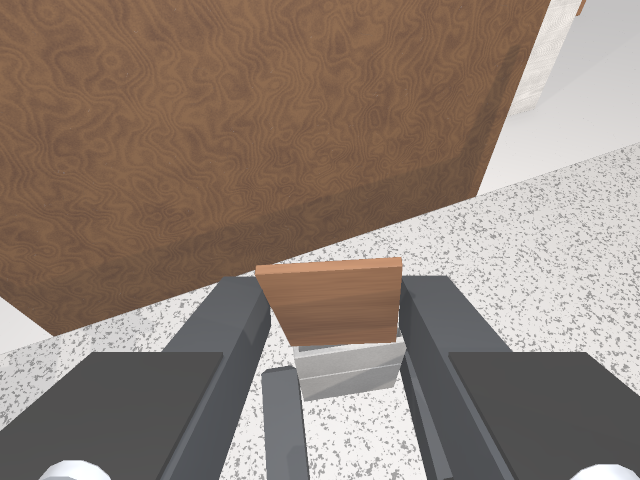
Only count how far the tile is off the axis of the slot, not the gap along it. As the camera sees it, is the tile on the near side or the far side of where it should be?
the near side
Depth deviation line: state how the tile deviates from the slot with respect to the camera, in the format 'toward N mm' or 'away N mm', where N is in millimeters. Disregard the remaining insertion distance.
toward 2.2 mm
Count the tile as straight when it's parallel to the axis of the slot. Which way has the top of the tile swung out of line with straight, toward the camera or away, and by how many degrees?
Toward the camera, 3°
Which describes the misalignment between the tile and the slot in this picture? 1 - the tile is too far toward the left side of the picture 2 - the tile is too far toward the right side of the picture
1
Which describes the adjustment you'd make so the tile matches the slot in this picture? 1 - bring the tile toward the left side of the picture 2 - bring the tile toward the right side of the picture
2
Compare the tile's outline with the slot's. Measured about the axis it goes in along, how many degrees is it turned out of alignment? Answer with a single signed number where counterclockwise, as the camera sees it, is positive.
-9 degrees
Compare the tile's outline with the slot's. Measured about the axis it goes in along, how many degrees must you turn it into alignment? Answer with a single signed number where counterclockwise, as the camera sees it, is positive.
+9 degrees
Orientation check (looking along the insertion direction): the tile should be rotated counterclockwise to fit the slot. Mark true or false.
True
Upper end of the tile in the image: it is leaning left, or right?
left
